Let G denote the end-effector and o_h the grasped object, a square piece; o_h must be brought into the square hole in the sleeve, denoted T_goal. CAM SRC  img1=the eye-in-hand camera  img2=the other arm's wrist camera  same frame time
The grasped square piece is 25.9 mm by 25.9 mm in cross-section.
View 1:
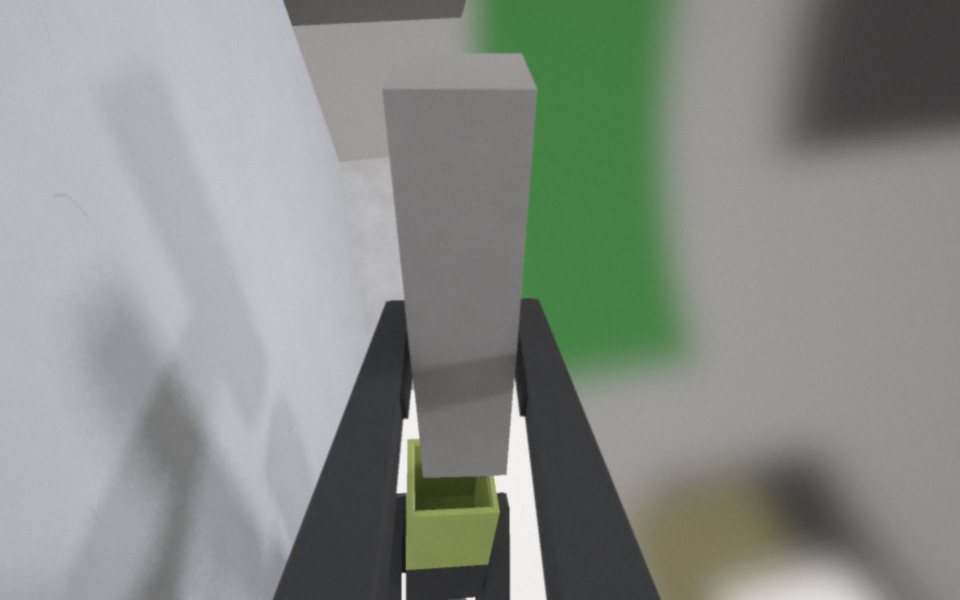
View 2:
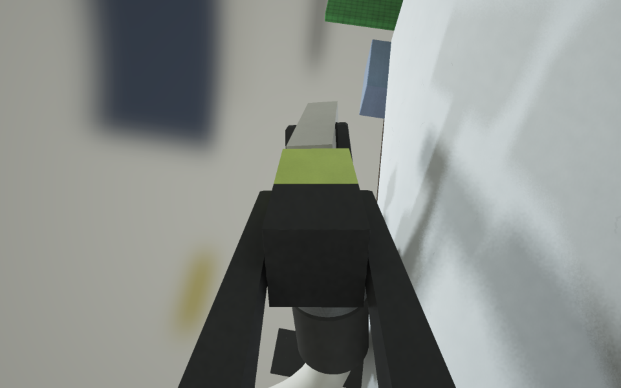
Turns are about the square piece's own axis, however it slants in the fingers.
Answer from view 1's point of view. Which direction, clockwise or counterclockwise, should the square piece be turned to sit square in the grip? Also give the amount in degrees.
0°
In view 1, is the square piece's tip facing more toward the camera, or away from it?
Away
